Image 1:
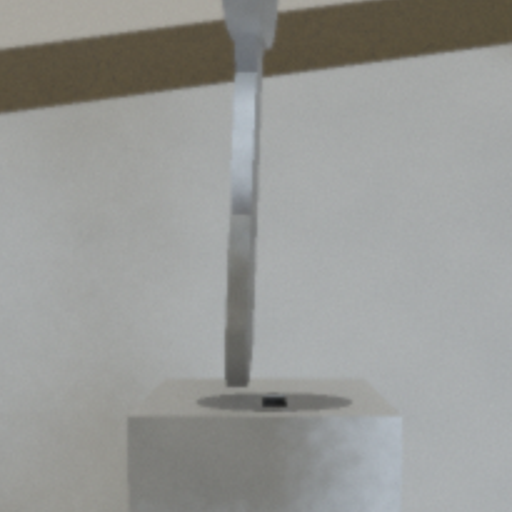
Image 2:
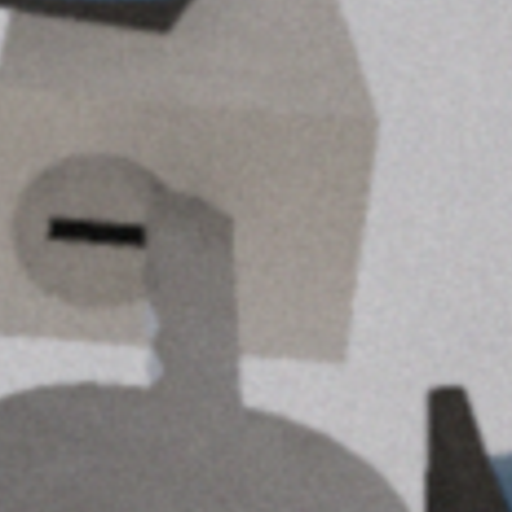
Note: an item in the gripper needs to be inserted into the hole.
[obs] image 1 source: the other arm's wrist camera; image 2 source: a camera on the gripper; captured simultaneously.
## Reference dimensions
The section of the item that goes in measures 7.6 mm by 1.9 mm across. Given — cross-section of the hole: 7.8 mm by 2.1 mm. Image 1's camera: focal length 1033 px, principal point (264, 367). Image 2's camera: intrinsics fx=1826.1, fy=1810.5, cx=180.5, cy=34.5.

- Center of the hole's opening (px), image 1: (274, 401)
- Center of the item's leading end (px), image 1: (237, 385)
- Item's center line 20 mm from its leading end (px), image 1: (244, 167)
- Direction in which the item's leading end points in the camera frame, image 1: [-0.04, 0.99, 0.10]
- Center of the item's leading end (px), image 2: (182, 204)
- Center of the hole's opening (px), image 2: (96, 232)
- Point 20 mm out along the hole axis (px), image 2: (87, 348)
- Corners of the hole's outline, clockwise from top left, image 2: (48, 215), (146, 224), (144, 248), (46, 240)
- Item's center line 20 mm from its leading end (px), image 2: (181, 326)
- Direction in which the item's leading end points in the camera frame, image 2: [0.01, -0.33, 0.94]
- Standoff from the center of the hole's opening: 1 mm
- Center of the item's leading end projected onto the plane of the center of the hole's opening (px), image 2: (182, 200)
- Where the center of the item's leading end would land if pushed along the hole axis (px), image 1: (237, 393)
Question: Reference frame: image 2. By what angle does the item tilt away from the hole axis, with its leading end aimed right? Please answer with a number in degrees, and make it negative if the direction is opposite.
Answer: 1
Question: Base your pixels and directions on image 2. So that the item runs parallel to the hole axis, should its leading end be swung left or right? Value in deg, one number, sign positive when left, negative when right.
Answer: 1
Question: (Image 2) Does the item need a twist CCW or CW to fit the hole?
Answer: It needs a 5° twist CCW.
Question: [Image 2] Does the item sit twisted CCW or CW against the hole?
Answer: It sits twisted 5° CW.
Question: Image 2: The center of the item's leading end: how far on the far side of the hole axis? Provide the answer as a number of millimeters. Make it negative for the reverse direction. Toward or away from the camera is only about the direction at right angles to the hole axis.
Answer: -3
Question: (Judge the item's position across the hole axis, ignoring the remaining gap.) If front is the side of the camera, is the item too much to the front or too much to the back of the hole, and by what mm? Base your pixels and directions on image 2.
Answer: Too much to the front, 3 mm.
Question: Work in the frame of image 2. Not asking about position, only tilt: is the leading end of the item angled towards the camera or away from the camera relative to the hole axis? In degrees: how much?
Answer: 2° towards
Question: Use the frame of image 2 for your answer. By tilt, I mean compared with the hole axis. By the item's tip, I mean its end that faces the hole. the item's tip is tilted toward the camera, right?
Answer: yes
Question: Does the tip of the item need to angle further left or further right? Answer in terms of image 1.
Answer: Further right
